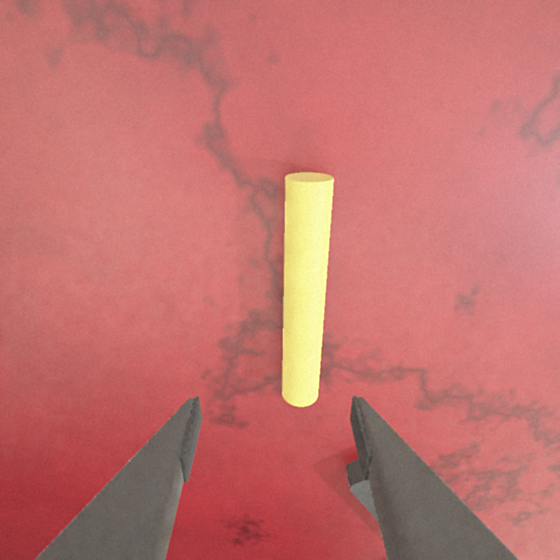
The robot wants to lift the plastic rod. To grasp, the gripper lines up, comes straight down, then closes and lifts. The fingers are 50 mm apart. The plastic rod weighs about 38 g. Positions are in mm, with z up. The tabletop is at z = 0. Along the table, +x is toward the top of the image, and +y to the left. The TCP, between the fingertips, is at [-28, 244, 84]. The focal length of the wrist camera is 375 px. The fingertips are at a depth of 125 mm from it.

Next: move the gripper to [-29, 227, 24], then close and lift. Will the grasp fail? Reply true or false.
true
